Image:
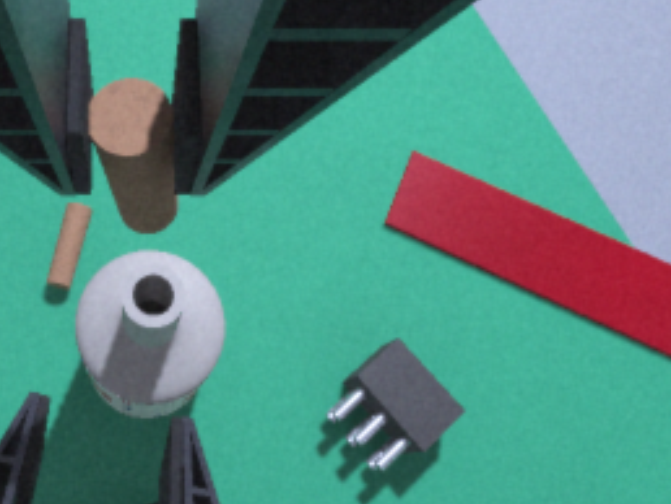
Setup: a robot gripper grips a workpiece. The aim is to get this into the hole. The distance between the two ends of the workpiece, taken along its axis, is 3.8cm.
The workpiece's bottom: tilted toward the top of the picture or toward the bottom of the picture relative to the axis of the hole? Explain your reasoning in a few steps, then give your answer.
Bottom at (148, 205)
30 mm back along its center line: (134, 139)
If it were straight, that would be at (151, 145)
The difference has a component of 5.9 px toward the top of the picture
At about 5.89 px/mm, that's 5.9 / 5.89 = 1.0 mm
Its tail end leans asin(1.0 / 30) = 2° that way, so its bottom points toward the bottom of the picture
Answer: down

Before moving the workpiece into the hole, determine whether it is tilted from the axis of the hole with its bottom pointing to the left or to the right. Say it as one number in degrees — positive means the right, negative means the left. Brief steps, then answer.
Bottom at (148, 205)
30 mm back along its center line: (134, 139)
If it were straight, that would be at (151, 145)
The difference has a component of 17.3 px to the left
At about 6.39 px/mm, that's 17.3 / 6.39 = 2.7 mm
Its tail end leans asin(2.7 / 30) = 5° that way, so its bottom points to the right
Answer: 5
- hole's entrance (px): (153, 295)
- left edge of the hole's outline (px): (132, 295)

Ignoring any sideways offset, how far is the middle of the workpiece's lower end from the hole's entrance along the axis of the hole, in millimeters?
Can't tell exactly from nearly end-on: probably 67 to 91 mm. A look from the side would help.
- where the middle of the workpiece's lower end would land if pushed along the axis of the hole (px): (142, 297)
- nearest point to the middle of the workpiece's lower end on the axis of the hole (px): (164, 202)
